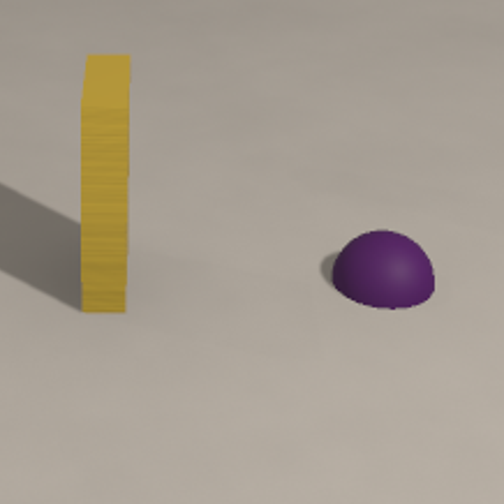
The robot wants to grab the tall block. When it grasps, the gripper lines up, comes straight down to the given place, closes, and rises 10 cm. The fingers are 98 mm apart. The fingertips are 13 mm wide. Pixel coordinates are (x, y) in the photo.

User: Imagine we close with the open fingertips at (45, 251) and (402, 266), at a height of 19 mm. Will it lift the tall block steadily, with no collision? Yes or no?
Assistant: No
